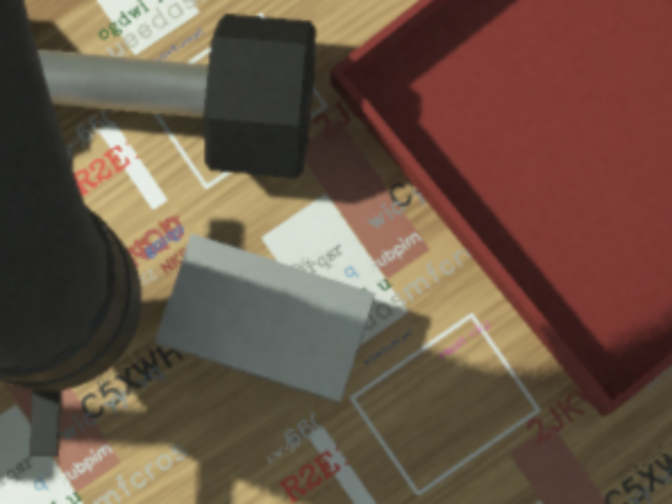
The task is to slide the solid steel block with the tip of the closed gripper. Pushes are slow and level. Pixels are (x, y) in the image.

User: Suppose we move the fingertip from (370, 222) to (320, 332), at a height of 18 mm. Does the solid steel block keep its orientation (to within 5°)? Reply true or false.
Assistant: false
